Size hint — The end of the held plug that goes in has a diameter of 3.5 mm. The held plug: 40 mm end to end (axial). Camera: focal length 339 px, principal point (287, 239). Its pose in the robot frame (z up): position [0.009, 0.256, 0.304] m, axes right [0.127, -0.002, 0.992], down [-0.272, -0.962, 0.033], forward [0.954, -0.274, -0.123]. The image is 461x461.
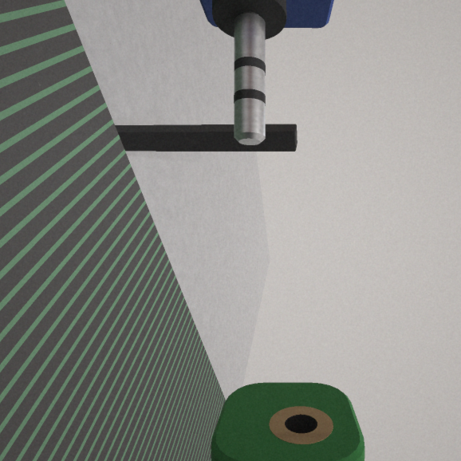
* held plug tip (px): (249, 141)
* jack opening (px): (301, 423)
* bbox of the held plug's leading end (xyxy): [238, 138, 260, 145]
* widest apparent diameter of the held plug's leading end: 22 px
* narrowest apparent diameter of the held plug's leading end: 7 px
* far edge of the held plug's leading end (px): (250, 145)
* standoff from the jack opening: 33 mm
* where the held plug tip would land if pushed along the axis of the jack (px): (251, 430)

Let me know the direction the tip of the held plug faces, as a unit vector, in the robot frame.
[-0.29, -0.96, 0.04]

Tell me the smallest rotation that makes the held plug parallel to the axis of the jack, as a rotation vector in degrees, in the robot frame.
[1, 0, 4]

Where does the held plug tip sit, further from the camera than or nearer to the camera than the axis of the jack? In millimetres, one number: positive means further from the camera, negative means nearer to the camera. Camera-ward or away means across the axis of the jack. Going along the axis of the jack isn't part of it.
-1

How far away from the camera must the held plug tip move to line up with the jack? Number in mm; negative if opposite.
1

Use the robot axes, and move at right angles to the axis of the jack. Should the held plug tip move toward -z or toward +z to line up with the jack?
+z

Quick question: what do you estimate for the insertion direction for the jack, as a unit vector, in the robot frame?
[-0.23, -0.97, 0.03]

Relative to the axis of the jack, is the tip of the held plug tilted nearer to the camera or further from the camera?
nearer

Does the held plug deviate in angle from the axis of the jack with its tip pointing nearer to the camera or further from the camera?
nearer
